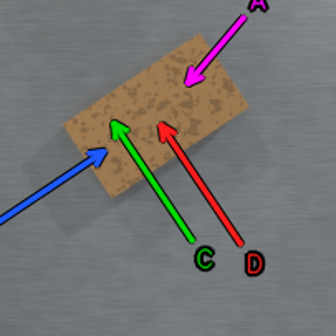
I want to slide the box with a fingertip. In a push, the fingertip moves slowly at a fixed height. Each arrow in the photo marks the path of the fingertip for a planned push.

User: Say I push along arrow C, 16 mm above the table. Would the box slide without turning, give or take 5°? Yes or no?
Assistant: No
